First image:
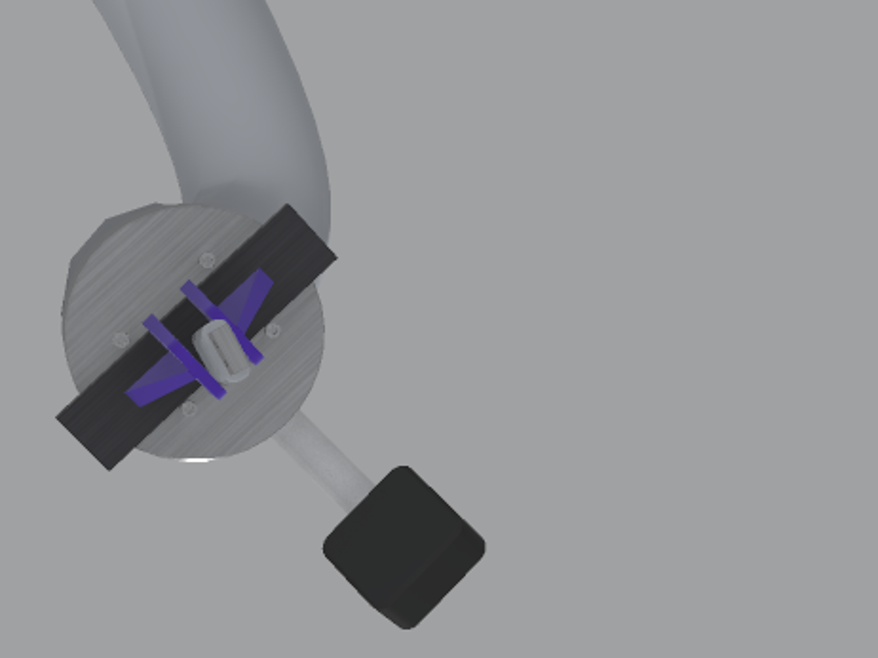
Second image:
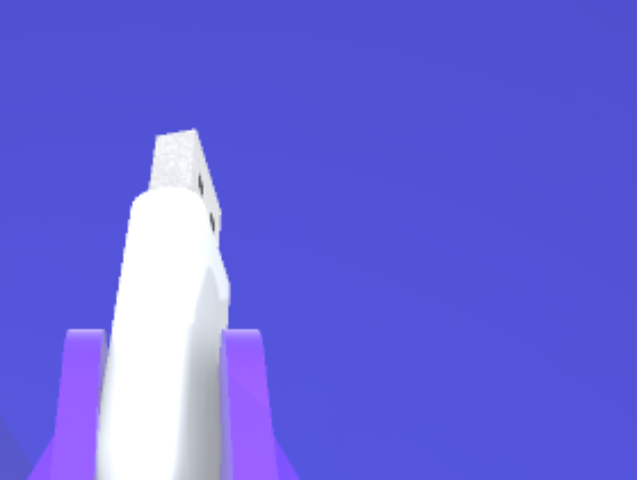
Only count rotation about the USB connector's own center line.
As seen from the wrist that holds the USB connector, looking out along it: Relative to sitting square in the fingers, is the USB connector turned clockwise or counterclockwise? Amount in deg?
counterclockwise, 15°
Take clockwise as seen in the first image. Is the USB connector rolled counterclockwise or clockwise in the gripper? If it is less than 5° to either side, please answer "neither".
clockwise
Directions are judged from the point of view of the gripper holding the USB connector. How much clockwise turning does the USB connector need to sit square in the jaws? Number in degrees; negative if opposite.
15
